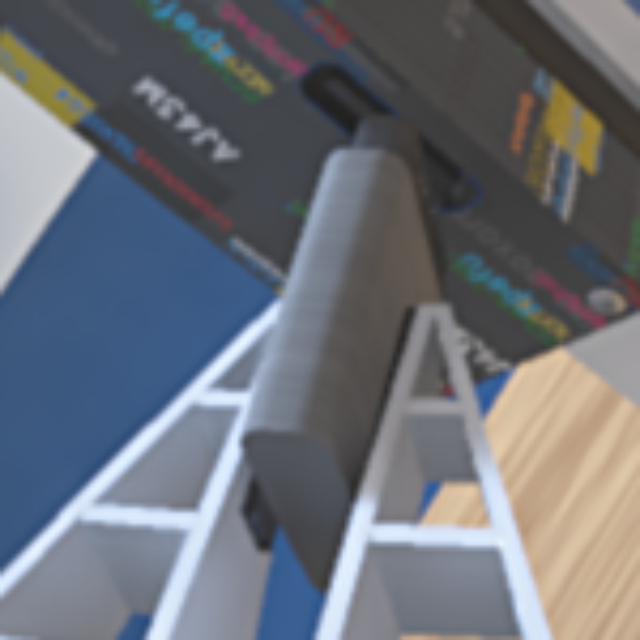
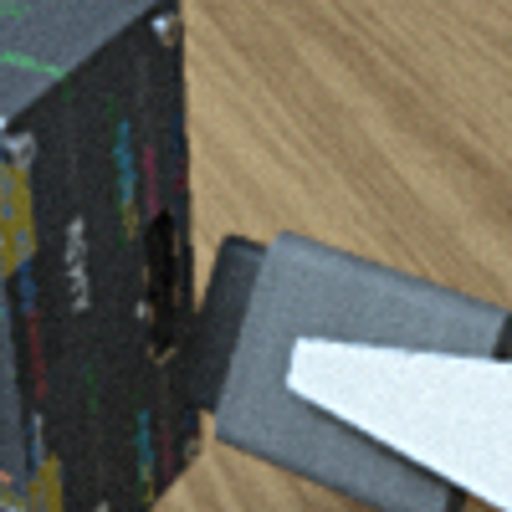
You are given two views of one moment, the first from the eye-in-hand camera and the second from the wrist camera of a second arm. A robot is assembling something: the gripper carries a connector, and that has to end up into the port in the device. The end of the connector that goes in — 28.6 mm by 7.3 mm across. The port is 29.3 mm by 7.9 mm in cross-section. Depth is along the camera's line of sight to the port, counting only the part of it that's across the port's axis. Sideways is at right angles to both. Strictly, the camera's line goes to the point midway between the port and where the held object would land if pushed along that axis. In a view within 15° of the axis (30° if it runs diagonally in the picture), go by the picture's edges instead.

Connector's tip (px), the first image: (405, 197)
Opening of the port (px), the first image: (391, 140)
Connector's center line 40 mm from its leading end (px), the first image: (335, 463)
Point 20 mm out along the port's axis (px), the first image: (356, 256)
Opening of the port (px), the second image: (162, 286)
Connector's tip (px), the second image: (206, 317)
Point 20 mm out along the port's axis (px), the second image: (269, 328)
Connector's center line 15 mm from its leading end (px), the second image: (287, 349)
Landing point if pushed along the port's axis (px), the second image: (167, 301)
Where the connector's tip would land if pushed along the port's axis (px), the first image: (417, 155)
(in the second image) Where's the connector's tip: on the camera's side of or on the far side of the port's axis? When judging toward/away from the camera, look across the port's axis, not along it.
Far side
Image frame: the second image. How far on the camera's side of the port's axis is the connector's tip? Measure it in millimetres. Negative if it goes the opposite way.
-3.5
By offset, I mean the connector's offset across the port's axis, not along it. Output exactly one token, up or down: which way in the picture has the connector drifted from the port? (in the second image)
down
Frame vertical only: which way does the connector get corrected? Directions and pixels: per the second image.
Toward the top
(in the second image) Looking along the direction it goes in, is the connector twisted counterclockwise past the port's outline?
No.
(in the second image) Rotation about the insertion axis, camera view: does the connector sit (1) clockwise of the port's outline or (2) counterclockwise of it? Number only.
1
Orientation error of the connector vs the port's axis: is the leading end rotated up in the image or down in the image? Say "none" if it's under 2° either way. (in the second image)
none
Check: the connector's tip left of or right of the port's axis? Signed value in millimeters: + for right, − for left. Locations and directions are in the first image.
3.9
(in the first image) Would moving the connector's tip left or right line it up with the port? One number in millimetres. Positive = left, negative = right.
3.9
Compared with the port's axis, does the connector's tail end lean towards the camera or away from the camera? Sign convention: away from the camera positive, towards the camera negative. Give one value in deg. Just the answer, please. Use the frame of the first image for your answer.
0.0
